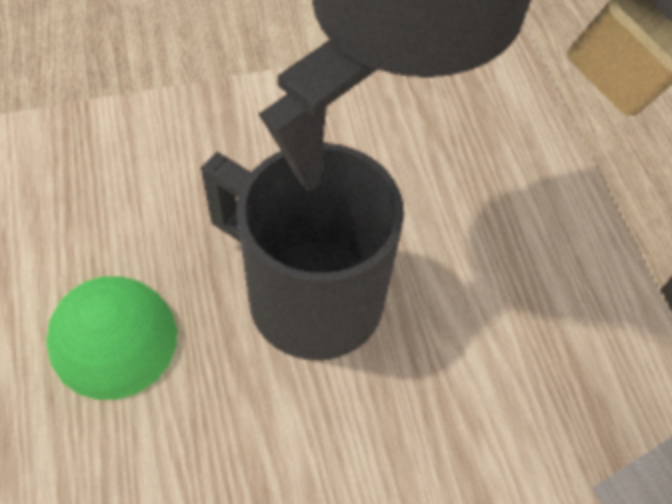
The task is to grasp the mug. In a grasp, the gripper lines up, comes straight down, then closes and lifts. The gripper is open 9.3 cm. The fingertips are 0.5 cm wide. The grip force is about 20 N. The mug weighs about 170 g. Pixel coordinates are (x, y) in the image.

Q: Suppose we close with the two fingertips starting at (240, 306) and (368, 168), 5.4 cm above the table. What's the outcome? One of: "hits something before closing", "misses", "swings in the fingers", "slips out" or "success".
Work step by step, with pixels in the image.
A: Way in: clear.
The fingers overlap it by 2.6 cm from their tips.
Width at the pads: 6.7 cm
Once gripped, the pads press on it head-on.
Weight: about 170 g
Center of mass: (306, 257), 0.3 cm horizontally from the middle of where it's gripped
The pads can hold that.
Answer: success
